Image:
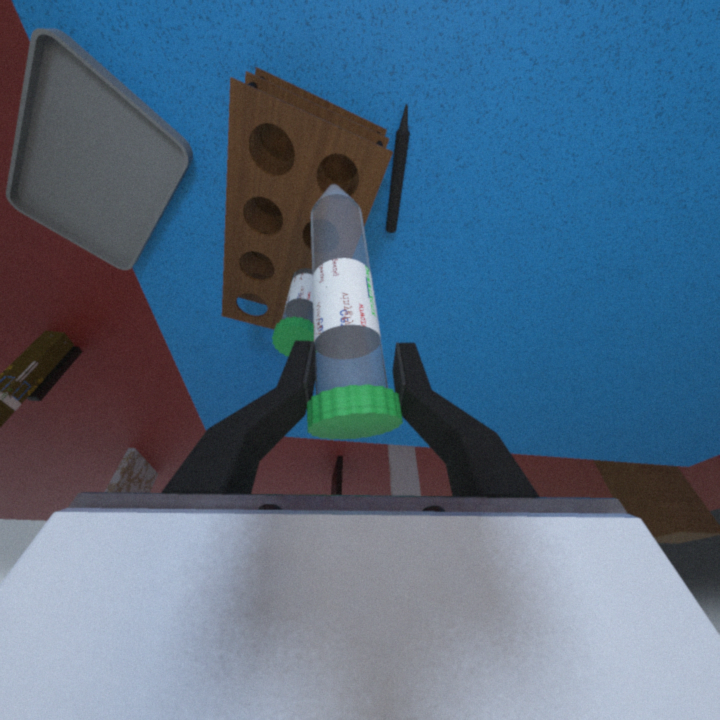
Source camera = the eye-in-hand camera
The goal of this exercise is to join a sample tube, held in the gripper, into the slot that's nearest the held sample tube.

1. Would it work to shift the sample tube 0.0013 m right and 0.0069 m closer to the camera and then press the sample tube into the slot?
No. That move goes the wrong way. Tilt the sample tube's tail end 8.2° left and 12.5° closer to the camera, pivoting on its leading end. Shift the sample tube 0.0013 m right and 0.0069 m farther from the camera. Then slide it straight in.
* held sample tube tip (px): x=334, y=190
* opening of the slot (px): x=337, y=178
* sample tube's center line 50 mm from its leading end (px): x=339, y=253
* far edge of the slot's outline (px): x=334, y=200
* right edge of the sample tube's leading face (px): x=339, y=191
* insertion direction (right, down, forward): [0.00, -0.75, 0.66]
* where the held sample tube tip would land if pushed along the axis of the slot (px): x=337, y=166
